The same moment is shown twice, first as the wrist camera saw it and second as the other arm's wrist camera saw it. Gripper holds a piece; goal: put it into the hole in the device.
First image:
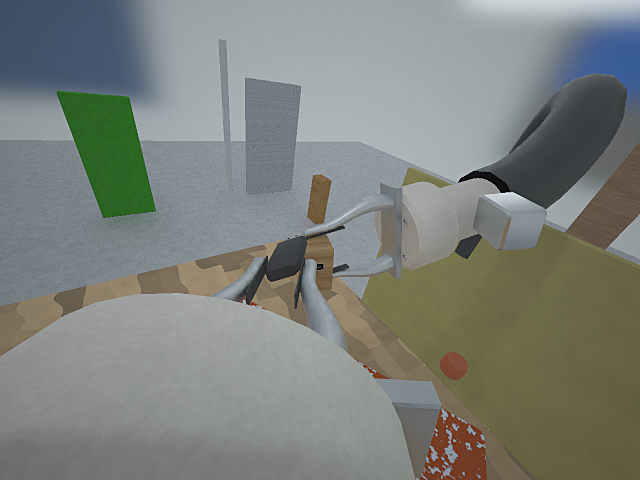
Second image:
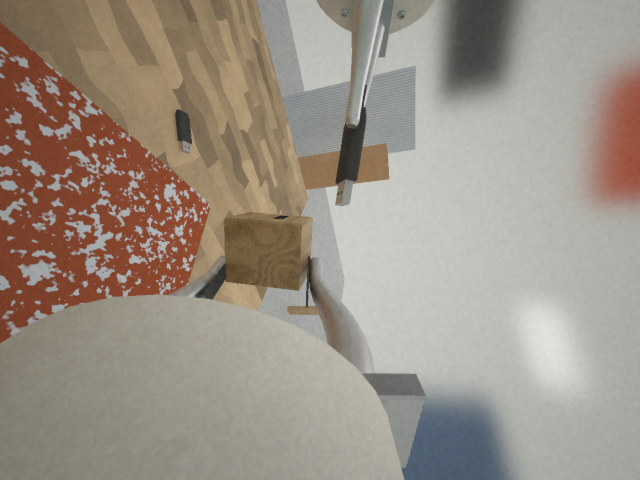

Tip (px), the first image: (294, 237)
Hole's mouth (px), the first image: (315, 267)
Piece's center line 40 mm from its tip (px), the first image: (284, 265)
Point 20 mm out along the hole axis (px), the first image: (320, 282)
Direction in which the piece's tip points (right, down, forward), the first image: [0.04, -0.36, 0.93]
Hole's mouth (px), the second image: (281, 217)
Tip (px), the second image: (342, 204)
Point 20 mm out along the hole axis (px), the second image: (282, 174)
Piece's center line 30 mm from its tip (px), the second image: (350, 147)
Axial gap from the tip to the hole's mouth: 7 mm
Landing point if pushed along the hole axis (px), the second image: (341, 218)
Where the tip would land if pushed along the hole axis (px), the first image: (293, 233)
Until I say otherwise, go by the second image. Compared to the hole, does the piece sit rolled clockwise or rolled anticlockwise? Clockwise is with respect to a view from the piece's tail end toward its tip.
Anticlockwise
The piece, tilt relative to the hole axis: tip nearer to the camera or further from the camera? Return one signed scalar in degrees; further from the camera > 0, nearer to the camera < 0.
-12
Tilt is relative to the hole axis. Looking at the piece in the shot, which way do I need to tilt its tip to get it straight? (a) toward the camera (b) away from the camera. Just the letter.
b
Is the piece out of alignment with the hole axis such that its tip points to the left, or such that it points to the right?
Left
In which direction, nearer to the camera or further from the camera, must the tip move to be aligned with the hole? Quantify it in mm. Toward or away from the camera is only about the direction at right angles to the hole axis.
Nearer, 10 mm
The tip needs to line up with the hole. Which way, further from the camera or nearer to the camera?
Nearer
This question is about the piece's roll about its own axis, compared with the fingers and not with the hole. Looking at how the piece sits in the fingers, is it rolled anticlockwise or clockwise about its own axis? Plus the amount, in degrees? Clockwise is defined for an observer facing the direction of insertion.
Anticlockwise, 21 degrees
